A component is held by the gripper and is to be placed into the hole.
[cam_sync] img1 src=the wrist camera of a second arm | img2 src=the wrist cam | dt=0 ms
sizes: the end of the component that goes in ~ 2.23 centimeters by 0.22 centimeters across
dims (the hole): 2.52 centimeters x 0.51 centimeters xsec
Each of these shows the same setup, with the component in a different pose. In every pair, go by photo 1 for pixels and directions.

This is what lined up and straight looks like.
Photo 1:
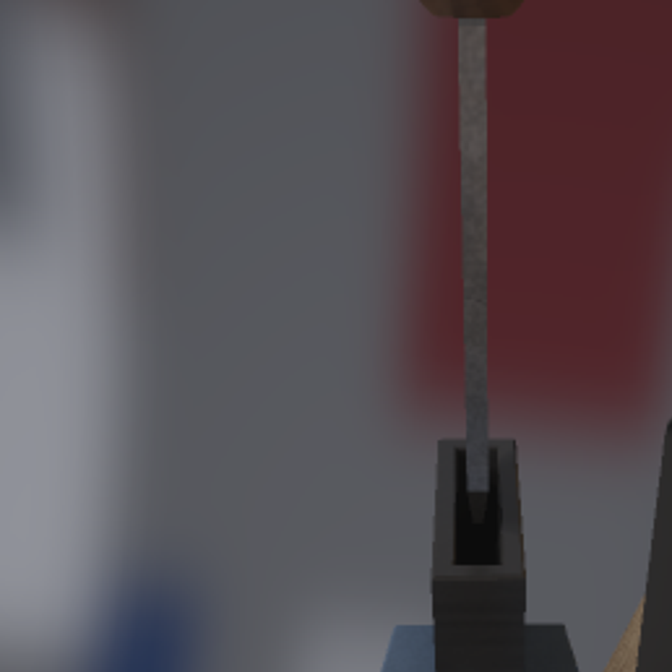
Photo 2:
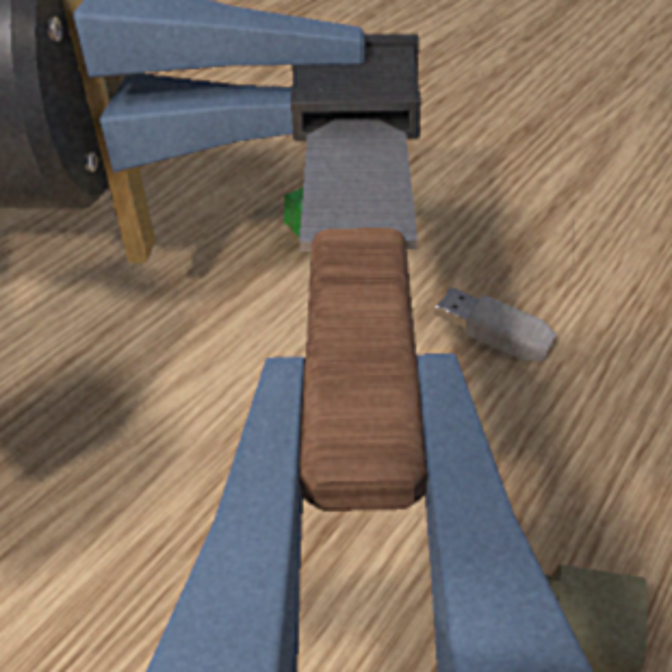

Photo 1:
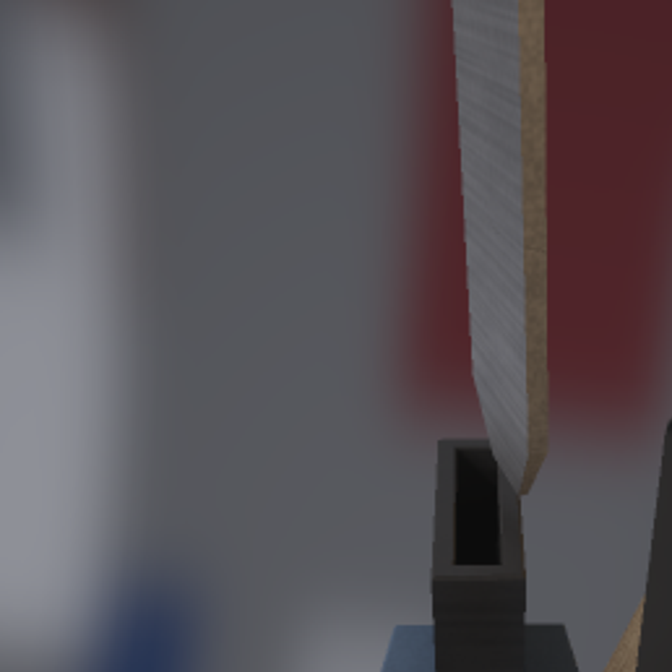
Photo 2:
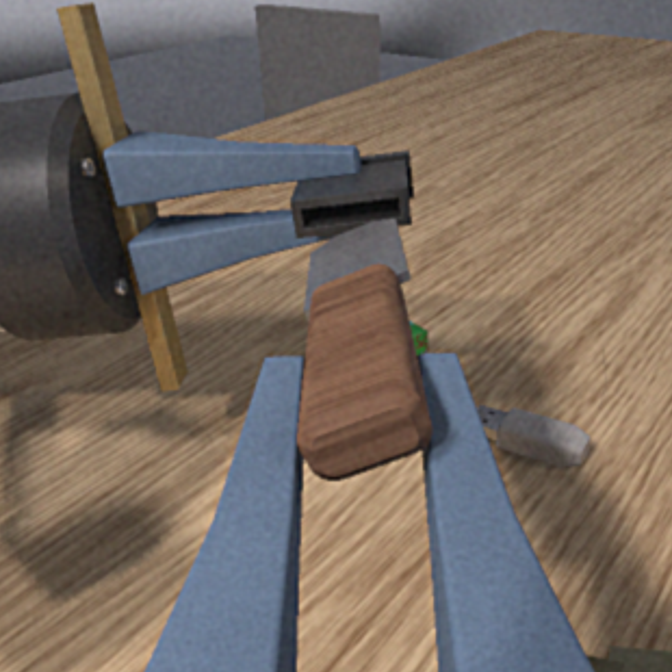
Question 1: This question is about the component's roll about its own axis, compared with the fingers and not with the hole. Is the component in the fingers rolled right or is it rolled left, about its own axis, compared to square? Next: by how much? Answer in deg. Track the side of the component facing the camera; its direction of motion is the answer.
21 degrees right

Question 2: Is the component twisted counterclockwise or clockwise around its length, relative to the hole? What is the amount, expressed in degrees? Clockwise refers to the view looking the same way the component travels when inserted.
15 degrees counterclockwise

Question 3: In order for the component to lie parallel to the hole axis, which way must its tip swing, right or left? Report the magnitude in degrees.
2 degrees left

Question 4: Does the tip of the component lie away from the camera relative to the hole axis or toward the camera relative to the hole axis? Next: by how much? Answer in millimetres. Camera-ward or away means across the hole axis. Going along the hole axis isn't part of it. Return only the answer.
0 mm

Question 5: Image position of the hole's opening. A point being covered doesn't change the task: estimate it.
[477, 500]

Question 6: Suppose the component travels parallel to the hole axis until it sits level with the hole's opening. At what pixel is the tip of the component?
[509, 499]

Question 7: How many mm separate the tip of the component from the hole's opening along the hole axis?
3 mm

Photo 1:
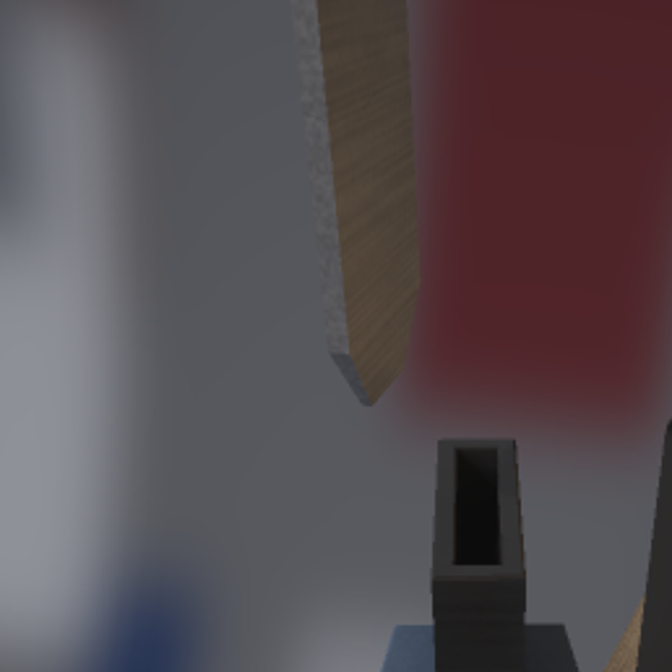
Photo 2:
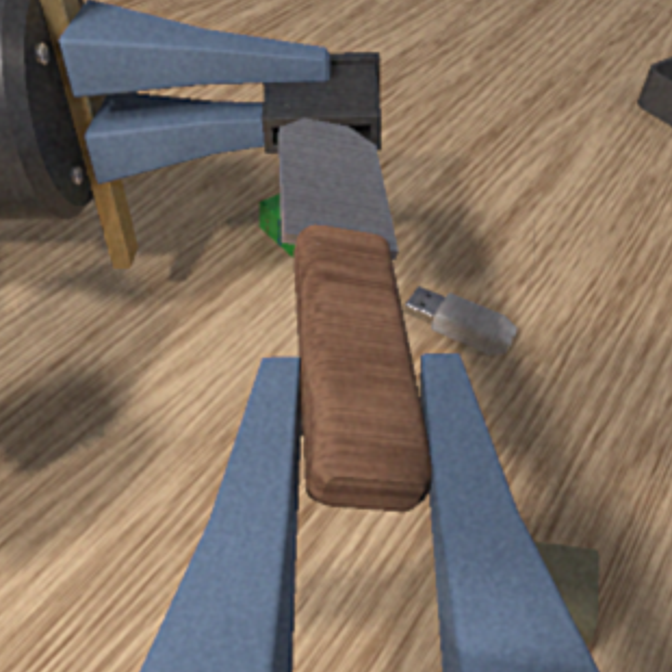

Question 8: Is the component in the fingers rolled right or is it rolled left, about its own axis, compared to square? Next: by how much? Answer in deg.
15 degrees left

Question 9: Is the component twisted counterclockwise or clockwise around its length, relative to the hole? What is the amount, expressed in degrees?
15 degrees clockwise

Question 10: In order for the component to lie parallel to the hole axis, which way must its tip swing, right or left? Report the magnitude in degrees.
0 degrees

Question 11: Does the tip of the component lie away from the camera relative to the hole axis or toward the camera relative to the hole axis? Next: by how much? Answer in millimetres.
2 mm away

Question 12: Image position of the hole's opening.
[477, 500]

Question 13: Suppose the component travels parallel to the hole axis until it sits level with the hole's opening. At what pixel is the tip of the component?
[391, 496]

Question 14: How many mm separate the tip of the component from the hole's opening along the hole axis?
14 mm

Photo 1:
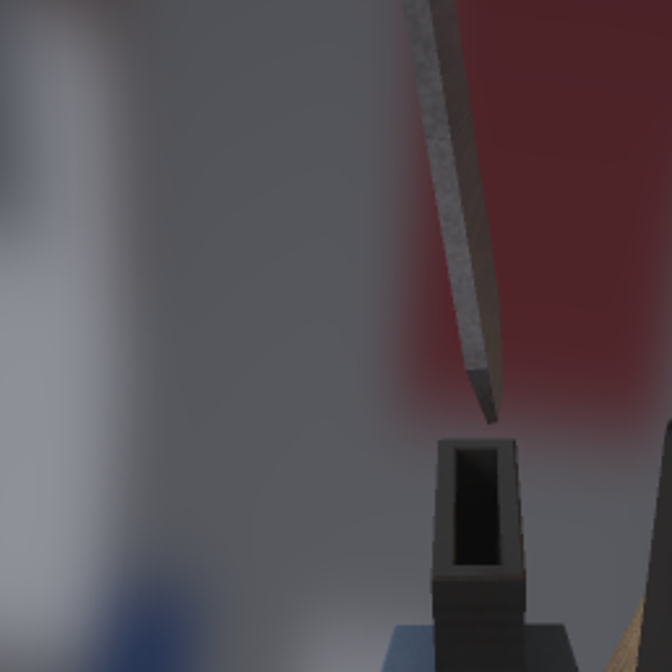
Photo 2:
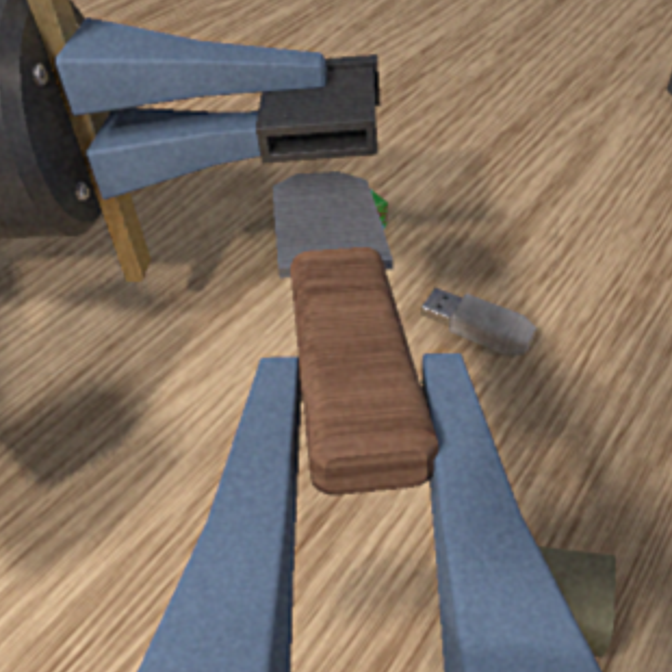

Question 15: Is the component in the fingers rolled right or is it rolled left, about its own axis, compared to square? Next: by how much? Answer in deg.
0 degrees

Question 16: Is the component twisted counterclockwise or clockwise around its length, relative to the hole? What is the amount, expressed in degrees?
4 degrees clockwise

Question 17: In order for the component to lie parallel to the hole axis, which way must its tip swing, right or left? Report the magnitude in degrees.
9 degrees left

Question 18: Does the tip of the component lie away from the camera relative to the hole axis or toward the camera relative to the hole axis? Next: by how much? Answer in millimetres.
0 mm

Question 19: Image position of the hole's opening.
[477, 500]

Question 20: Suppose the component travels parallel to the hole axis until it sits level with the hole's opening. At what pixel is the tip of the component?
[495, 500]

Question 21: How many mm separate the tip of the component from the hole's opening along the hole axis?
12 mm

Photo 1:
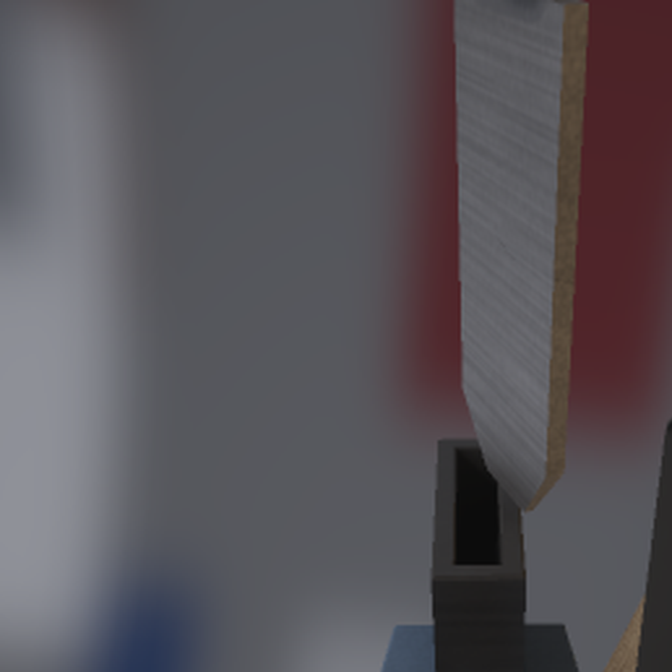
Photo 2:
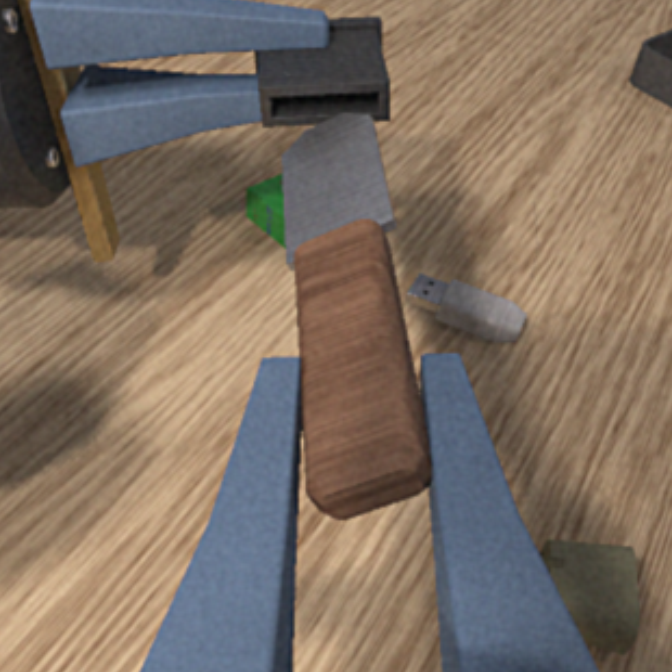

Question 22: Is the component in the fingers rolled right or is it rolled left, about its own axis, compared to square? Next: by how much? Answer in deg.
23 degrees right

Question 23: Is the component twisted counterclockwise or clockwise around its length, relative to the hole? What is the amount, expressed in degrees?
23 degrees counterclockwise

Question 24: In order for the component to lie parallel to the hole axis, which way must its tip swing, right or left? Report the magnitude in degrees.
0 degrees

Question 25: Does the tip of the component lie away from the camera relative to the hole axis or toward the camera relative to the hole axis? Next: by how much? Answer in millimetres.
0 mm

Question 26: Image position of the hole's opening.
[477, 500]

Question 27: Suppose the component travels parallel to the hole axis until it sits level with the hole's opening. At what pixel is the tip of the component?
[509, 501]

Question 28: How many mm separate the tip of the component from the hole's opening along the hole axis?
2 mm
